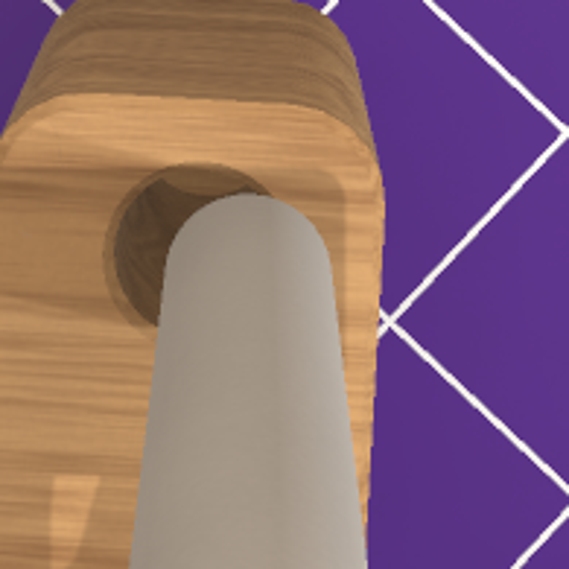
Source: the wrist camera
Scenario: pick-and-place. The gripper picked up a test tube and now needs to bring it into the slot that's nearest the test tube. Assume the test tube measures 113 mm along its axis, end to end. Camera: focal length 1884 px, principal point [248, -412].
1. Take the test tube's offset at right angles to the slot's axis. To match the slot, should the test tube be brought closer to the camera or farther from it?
Closer
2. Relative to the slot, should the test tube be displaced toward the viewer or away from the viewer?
Toward the viewer
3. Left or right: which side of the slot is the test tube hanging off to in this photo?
right
